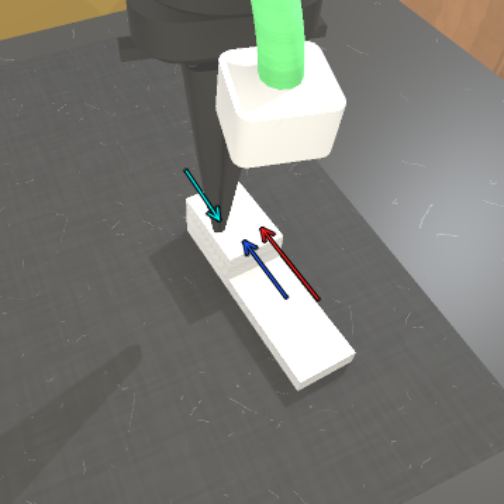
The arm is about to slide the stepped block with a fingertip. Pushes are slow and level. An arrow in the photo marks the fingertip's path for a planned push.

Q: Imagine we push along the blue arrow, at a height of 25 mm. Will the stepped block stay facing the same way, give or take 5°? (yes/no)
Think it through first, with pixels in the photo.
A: The push goes from [286, 297] to [244, 242].
In the photo, it goes mostly up.
The center of mass is at [249, 259]. Projected to the push's height, it's at [250, 249].
The push's line passes through the center of mass.
Pushing up, through the center of mass, slides it with almost no turn.
Answer: yes
